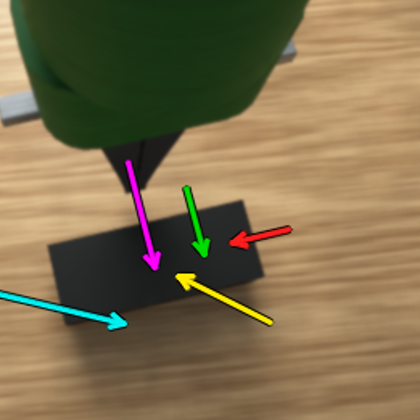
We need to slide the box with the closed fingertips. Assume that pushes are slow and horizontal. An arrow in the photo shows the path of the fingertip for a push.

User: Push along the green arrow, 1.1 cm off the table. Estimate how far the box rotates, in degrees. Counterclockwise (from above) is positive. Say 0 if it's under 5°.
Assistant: -23
